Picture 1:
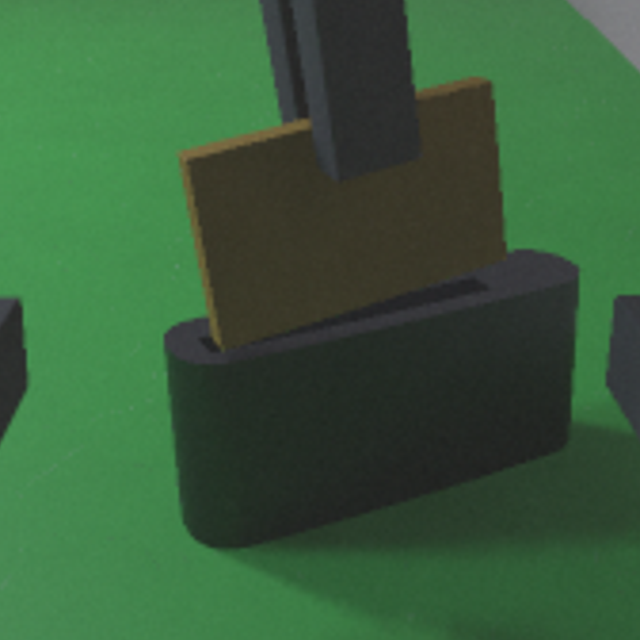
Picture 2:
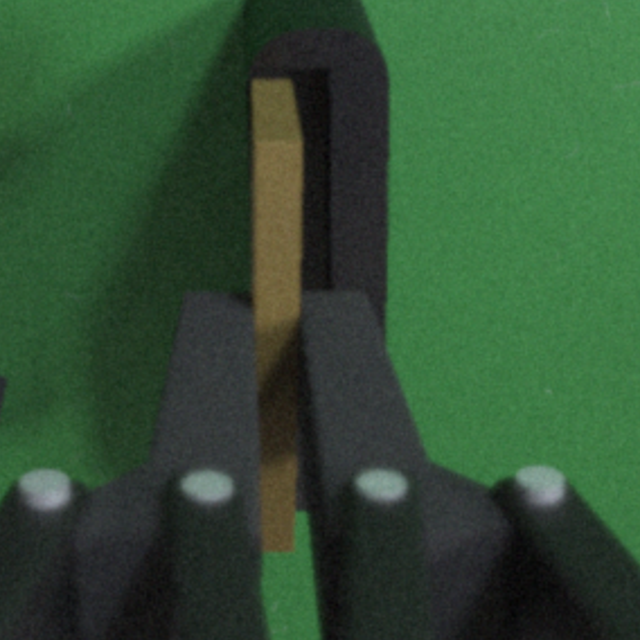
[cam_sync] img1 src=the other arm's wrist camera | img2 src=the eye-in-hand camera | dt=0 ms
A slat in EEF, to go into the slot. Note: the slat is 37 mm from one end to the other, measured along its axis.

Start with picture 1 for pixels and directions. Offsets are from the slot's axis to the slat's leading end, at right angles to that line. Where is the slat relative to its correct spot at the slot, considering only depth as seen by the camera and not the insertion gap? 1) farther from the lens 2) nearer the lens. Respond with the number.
2
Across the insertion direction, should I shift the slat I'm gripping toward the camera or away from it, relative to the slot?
I should shift it away from the camera.
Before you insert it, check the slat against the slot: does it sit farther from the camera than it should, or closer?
Closer
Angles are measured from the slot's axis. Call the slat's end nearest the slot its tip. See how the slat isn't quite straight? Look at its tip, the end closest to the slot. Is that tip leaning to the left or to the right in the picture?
Right
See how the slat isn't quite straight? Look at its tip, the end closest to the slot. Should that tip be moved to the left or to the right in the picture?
Left
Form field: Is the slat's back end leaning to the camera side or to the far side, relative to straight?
The back end leans 3° to the camera side.
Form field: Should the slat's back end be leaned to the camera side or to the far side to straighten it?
The back end should be leaned 3° to the far side.
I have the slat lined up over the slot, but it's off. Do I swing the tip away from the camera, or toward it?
Toward the camera.
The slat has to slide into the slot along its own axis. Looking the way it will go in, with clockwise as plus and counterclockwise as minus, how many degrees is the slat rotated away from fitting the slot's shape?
+2°
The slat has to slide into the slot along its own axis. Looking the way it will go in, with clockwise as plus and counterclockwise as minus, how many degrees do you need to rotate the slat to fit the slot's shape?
-2°
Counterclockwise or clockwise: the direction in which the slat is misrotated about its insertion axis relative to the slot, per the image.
clockwise
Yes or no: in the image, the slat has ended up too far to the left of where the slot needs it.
No
